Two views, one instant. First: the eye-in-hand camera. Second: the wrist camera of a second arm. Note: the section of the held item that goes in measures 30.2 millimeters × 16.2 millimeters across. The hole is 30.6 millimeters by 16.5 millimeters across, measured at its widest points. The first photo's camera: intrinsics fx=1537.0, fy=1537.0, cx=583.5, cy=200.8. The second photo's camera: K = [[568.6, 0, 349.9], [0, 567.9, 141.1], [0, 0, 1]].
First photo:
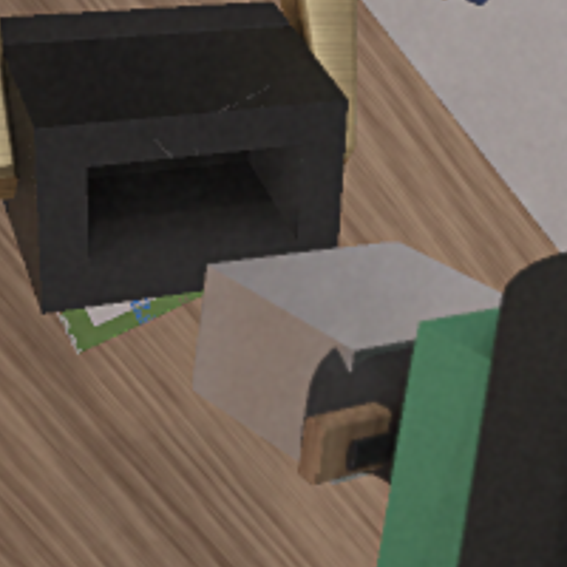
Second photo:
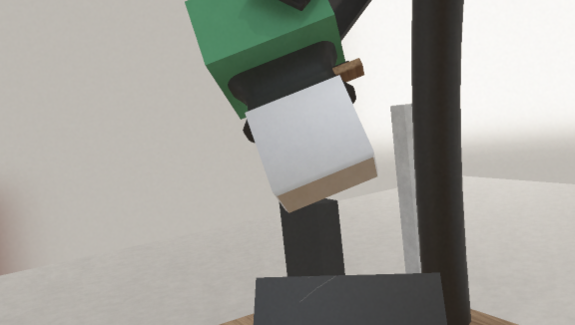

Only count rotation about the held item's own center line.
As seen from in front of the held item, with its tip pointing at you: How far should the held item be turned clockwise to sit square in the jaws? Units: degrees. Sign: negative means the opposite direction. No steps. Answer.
17
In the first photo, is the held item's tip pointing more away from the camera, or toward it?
away
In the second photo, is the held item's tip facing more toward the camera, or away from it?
toward
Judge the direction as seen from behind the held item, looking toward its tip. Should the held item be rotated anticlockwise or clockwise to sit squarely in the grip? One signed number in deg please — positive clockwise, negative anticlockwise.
-17
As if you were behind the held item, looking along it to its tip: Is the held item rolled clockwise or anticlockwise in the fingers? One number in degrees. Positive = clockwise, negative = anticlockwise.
17
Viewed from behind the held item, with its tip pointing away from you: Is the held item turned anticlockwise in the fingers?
no
